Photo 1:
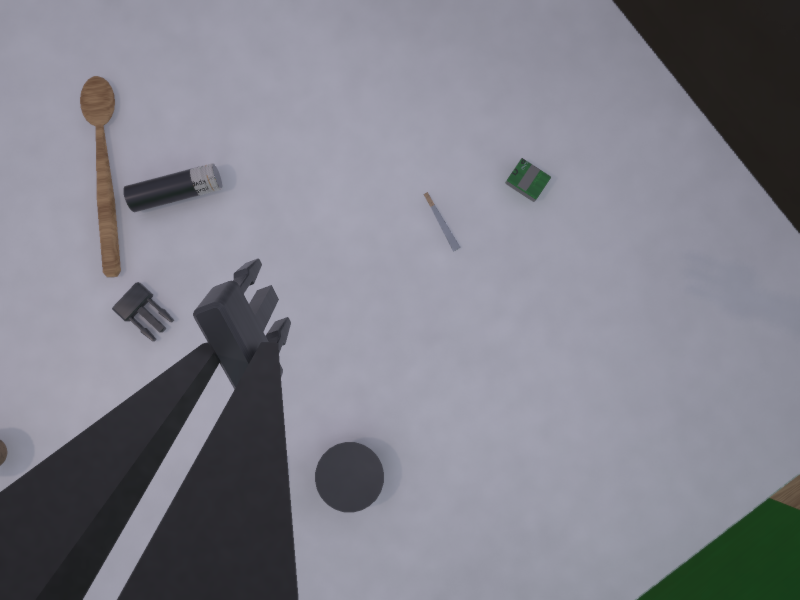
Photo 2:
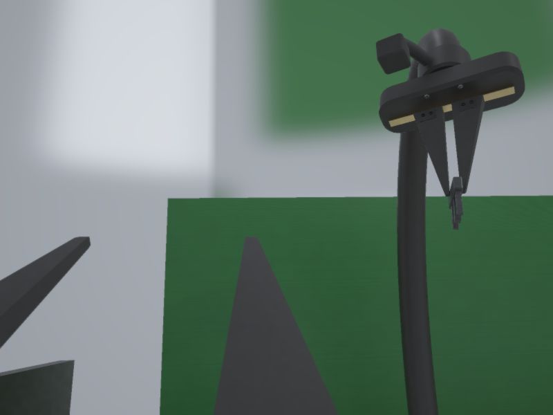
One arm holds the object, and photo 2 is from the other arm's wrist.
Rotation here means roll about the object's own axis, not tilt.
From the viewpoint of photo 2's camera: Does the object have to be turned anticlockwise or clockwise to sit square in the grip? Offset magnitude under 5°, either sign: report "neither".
Anticlockwise
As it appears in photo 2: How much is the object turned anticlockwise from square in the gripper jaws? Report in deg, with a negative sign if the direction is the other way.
-21.1
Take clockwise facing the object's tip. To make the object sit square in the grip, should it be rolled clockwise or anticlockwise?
Anticlockwise
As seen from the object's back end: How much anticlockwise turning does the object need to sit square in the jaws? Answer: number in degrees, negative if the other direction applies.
-21.1
